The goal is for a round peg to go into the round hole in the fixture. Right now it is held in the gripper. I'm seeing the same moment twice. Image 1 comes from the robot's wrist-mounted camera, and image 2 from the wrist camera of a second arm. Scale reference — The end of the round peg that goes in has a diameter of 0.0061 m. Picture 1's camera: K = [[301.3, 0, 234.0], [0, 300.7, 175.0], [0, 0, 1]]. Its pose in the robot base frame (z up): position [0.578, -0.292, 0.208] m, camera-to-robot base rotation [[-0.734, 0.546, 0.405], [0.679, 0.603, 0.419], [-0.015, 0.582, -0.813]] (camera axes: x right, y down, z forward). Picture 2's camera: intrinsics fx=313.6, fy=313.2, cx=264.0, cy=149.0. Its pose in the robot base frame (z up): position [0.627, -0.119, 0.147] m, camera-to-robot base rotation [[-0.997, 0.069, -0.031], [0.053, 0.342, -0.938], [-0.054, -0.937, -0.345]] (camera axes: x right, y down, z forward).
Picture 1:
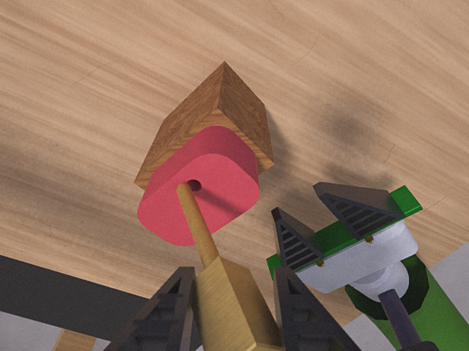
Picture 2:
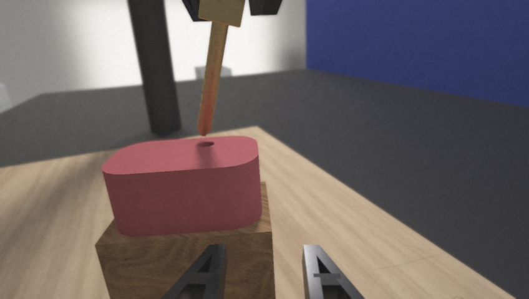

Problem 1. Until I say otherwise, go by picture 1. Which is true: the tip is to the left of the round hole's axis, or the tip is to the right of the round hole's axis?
Left

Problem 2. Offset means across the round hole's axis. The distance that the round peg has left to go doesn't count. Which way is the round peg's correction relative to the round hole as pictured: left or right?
Right

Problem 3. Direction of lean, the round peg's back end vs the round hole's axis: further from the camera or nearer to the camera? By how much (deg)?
6.1° nearer

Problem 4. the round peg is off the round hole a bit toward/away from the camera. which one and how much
toward, 1.2 mm

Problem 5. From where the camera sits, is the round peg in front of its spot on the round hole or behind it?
in front

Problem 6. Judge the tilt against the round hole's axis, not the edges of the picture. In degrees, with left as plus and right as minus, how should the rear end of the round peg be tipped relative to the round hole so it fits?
+21.0°

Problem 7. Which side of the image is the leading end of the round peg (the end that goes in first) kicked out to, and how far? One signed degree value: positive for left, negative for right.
21.0°
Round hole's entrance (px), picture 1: (193, 185)
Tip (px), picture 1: (181, 184)
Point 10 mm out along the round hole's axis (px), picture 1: (190, 200)
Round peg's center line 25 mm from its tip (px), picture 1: (197, 223)
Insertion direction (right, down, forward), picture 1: [0.02, -0.58, 0.81]
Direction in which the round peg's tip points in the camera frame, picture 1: [-0.36, -0.54, 0.76]
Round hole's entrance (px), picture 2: (206, 143)
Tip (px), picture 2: (203, 134)
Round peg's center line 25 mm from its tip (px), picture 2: (211, 81)
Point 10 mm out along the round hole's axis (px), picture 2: (203, 121)
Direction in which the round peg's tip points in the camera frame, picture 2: [-0.24, 0.80, 0.55]
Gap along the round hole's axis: 2.6 mm
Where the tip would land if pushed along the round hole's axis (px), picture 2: (203, 140)
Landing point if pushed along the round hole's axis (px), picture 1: (182, 181)
